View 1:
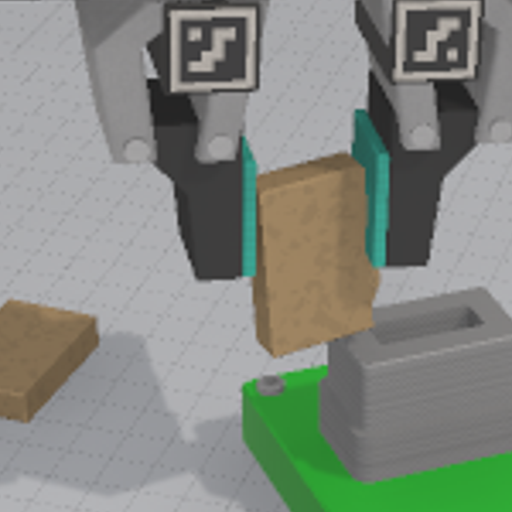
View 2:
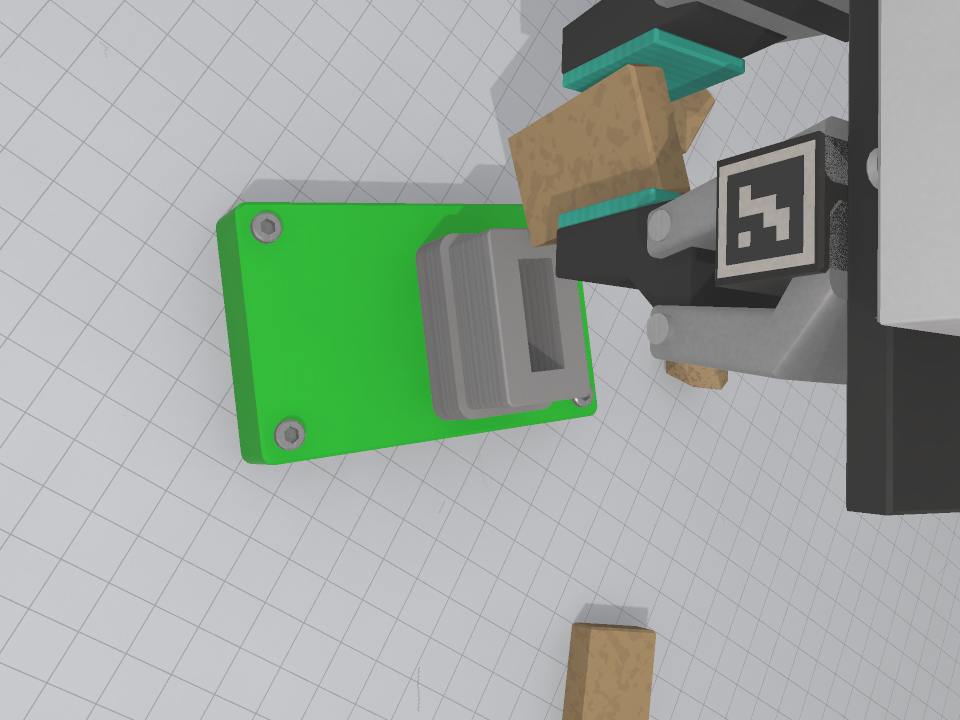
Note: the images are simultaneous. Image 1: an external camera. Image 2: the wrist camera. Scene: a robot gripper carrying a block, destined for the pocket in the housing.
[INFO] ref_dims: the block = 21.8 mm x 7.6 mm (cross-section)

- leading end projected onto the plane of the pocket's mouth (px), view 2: (525, 196)
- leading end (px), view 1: (315, 336)
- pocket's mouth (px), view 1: (425, 324)
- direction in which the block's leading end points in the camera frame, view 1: [0.01, 0.80, 0.60]
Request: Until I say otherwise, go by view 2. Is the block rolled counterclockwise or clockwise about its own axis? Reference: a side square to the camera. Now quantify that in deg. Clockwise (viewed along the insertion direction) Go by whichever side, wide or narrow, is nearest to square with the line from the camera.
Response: 17° clockwise
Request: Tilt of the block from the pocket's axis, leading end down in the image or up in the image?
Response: down
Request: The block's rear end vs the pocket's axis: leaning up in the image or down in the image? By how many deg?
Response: 3° up
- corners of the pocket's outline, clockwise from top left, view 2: (517, 258), (551, 257), (564, 368), (531, 372)
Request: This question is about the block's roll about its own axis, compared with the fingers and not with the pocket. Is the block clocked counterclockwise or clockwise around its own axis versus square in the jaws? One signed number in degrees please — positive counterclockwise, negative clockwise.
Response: 14
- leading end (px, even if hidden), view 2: (533, 192)
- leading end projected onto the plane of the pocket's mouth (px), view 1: (315, 348)
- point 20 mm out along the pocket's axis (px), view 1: (427, 237)
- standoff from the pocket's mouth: 2.8 mm
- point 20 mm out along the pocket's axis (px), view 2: (606, 300)
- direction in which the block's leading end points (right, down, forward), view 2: [-0.53, 0.13, 0.84]
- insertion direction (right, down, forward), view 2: [-0.53, 0.08, 0.84]
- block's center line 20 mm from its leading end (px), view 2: (598, 159)
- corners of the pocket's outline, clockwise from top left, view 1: (365, 325), (468, 304), (485, 324), (381, 345)
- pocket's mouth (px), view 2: (541, 314)
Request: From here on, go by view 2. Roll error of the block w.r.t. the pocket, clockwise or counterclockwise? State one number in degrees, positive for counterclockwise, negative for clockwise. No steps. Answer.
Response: 5
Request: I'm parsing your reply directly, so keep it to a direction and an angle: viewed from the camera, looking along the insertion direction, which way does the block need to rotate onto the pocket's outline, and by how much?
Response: clockwise 5°
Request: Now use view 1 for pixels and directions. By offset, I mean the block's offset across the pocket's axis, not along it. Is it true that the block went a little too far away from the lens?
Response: No
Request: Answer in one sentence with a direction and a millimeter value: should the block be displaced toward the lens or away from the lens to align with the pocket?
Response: It should be displaced 9.5 mm away from the lens.
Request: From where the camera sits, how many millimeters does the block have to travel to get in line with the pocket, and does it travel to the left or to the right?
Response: 21.9 mm, to the right
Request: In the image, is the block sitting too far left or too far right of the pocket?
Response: Left
